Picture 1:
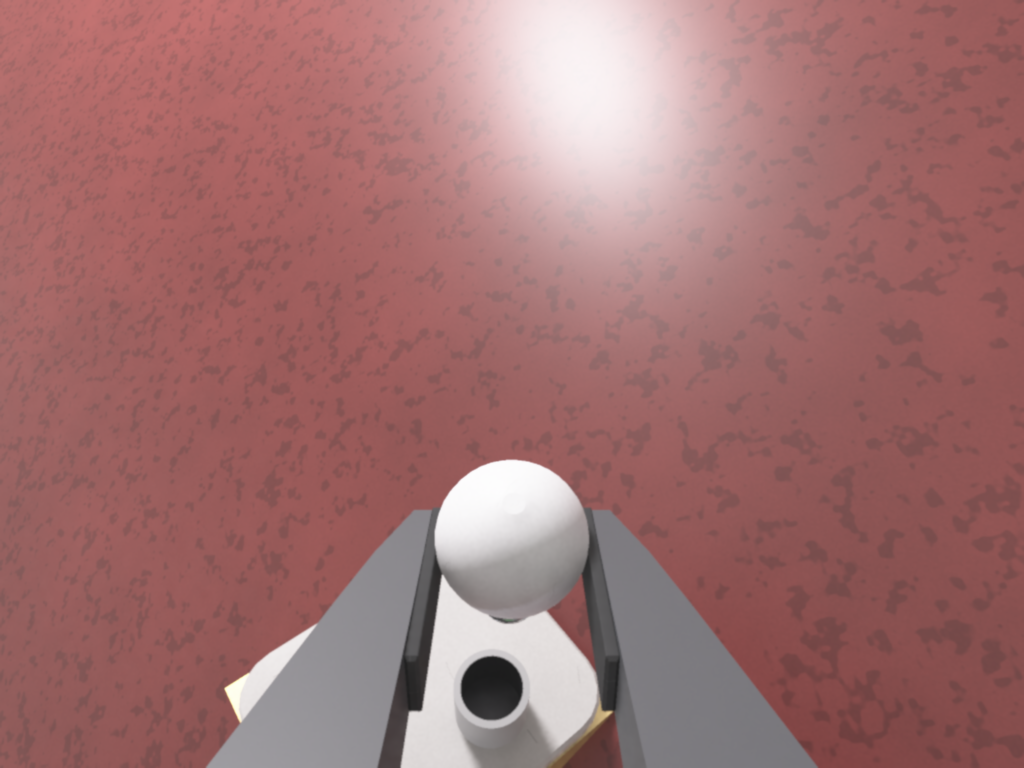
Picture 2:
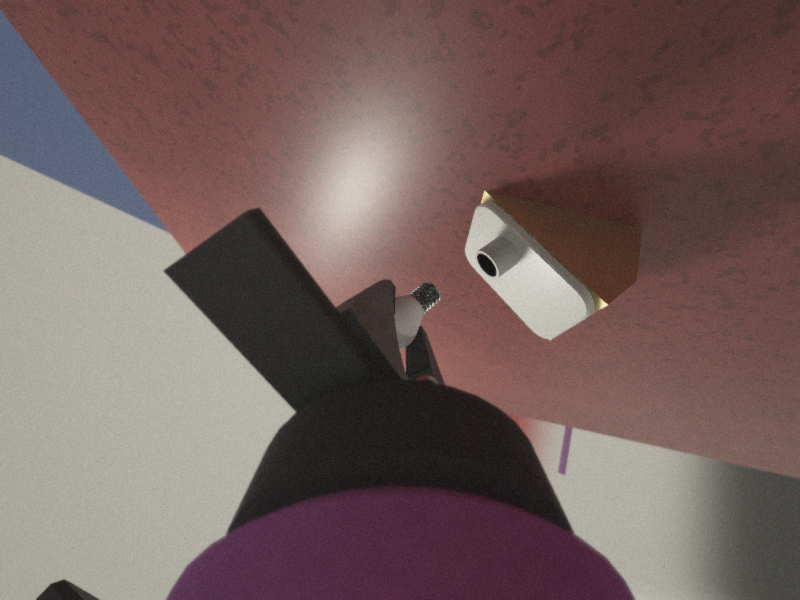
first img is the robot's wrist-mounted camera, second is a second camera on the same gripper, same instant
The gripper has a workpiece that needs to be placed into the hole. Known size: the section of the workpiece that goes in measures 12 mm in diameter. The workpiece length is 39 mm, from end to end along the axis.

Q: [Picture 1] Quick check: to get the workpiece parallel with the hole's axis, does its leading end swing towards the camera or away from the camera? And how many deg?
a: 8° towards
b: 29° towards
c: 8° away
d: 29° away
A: a
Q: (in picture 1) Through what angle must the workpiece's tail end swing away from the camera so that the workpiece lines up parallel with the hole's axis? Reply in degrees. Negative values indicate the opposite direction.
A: 8
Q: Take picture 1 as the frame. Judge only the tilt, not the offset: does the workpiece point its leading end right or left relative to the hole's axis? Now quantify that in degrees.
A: 0°
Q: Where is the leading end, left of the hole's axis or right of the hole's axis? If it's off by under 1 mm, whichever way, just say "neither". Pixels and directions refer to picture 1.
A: right
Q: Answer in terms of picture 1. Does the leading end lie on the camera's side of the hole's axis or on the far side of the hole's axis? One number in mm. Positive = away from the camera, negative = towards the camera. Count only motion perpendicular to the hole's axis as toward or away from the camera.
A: 7.2
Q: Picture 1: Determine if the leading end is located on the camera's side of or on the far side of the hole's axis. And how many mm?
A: far side, 7.2 mm
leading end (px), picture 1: (509, 594)
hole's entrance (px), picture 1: (491, 687)
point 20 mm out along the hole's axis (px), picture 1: (493, 647)
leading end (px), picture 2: (432, 290)
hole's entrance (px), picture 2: (486, 265)
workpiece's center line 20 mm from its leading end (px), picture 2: (402, 315)
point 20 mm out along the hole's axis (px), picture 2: (454, 288)
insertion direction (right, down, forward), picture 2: [0.81, -0.56, 0.17]
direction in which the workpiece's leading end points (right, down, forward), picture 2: [0.75, -0.59, 0.30]
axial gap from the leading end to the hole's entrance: 27.8 mm
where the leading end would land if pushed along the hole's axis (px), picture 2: (476, 259)
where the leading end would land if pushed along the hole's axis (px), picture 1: (505, 654)
